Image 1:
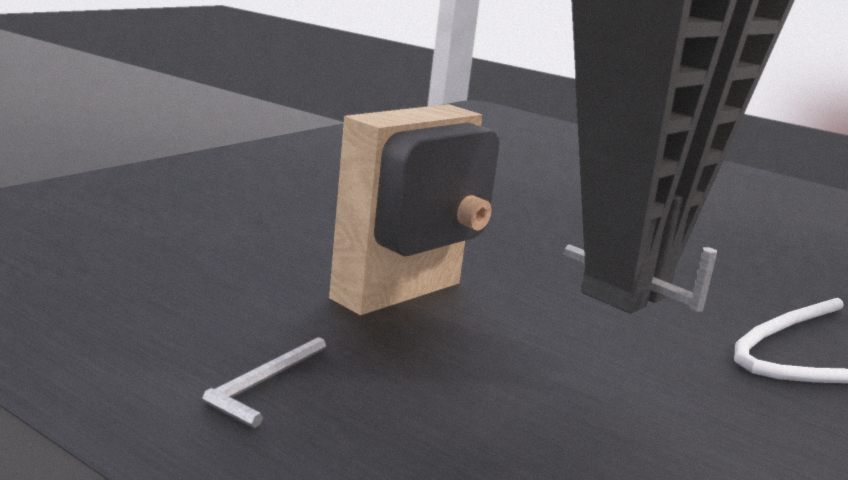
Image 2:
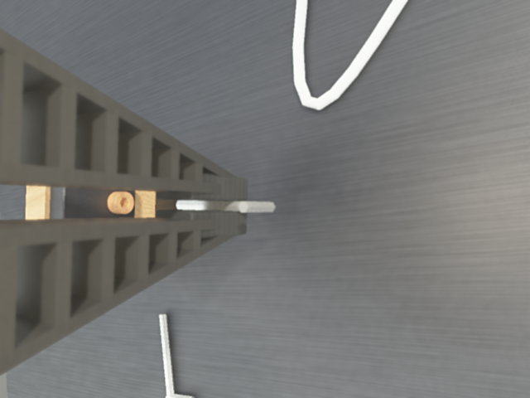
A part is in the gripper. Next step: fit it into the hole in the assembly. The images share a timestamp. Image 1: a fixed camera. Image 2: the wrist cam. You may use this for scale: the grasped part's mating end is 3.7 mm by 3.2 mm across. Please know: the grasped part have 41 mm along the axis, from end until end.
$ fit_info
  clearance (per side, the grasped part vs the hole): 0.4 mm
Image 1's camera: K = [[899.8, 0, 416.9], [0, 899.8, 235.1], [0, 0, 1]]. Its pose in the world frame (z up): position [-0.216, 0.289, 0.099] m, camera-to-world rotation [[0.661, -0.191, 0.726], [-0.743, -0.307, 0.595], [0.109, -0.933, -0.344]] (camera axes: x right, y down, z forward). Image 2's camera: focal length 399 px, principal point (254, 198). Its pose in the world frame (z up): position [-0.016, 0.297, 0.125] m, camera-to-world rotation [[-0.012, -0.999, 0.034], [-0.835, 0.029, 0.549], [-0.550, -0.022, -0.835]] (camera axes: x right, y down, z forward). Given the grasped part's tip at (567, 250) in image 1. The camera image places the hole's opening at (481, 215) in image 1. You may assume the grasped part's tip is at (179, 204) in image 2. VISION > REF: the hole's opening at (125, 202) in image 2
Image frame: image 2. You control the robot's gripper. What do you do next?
It's lined up and straight, so push it straight in.
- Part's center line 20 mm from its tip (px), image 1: (630, 275)
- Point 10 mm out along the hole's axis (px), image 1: (507, 226)
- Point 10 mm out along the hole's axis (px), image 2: (141, 203)
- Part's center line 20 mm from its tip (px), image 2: (221, 205)
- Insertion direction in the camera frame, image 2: [-0.83, -0.02, 0.55]
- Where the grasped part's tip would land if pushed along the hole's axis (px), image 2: (125, 202)
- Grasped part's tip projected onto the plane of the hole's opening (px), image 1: (481, 215)

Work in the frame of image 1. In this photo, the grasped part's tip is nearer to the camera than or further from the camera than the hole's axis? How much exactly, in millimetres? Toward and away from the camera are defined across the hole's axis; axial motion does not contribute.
0.0 mm
